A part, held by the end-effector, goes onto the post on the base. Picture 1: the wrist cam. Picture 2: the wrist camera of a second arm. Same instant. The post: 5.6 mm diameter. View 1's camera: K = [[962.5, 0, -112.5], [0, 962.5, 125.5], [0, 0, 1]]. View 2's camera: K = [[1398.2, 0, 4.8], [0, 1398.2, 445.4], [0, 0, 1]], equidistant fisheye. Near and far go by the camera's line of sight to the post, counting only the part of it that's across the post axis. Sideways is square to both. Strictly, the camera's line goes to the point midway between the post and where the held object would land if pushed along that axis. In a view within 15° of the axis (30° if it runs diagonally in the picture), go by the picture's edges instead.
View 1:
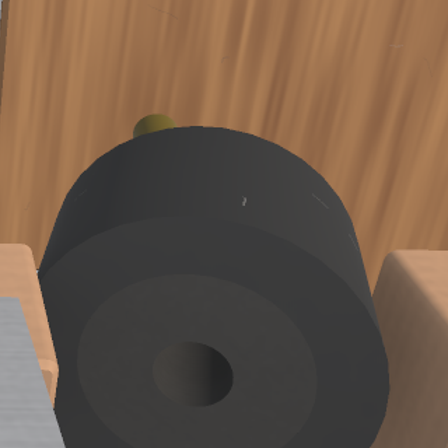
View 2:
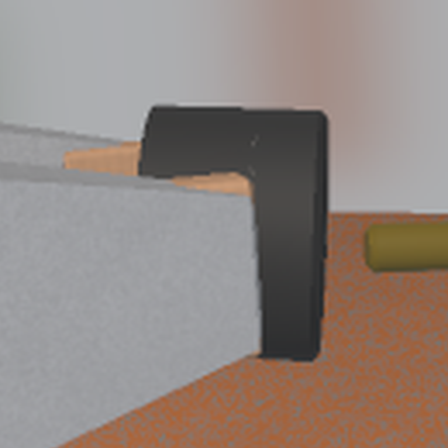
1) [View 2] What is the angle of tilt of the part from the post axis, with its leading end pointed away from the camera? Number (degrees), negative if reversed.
-11
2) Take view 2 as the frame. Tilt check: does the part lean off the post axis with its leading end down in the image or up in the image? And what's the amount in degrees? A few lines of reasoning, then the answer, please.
Leading end at (324, 236)
10 mm back along its center line: (234, 232)
If it were straight, that would be at (235, 240)
The difference has a component of 7.9 px up in the image
At about 9.01 px/mm, that's 7.9 / 9.01 = 0.9 mm
Its rear end leans asin(0.9 / 10) = 5° that way, so its leading end points down in the image
So: Down, 5°
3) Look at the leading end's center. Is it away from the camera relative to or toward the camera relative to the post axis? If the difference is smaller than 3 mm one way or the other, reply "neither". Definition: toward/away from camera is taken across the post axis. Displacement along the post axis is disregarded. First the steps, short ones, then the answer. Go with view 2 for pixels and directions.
View 2: leading end at (324, 236), post at (366, 248)
View 1: leading end at (198, 257), post at (187, 244)
Let g be the gap along the axis, d the offset away from view 2's camera, and s the offset downward in view 2
s ≈ -1.5 mm
In view 2 it looks 4.6 mm out along the axis: 0.98 g + 0.18 d = 4.6
In view 1 it looks 0.7 mm across the axis (right is positive): -0.98 d - 0.19 s = 0.7
Solving: g = 4.8 mm, d = -0.4 mm
So: neither
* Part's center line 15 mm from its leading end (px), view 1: (194, 345)
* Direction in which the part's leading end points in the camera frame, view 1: [0.31, -0.36, 0.88]
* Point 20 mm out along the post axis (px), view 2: (188, 256)
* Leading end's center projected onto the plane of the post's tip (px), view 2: (366, 235)
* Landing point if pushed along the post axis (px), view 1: (191, 231)
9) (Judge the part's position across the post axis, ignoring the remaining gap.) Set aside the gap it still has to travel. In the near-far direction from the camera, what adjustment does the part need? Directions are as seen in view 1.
Move it farther from the camera.
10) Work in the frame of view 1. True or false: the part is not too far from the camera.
True
